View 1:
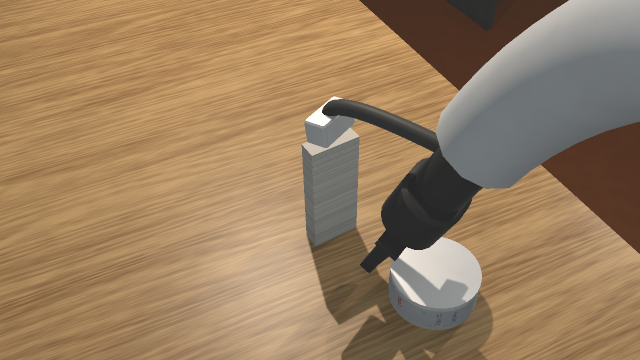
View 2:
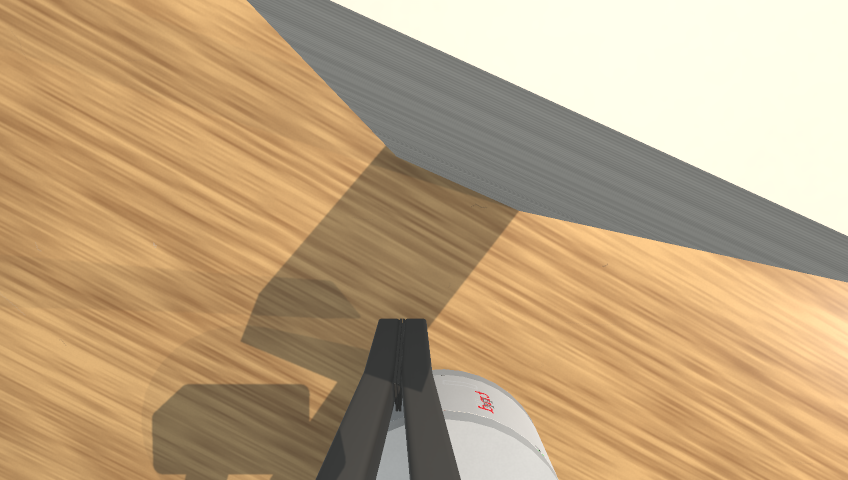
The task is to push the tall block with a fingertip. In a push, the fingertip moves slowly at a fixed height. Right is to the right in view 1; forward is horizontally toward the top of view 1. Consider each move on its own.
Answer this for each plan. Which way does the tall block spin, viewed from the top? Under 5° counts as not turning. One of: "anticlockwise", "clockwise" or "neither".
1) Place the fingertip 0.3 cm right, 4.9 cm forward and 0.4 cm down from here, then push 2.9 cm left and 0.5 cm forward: anticlockwise
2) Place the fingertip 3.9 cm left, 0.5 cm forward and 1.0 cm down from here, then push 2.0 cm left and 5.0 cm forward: clockwise
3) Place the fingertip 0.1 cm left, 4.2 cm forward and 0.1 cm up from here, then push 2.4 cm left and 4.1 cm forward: anticlockwise
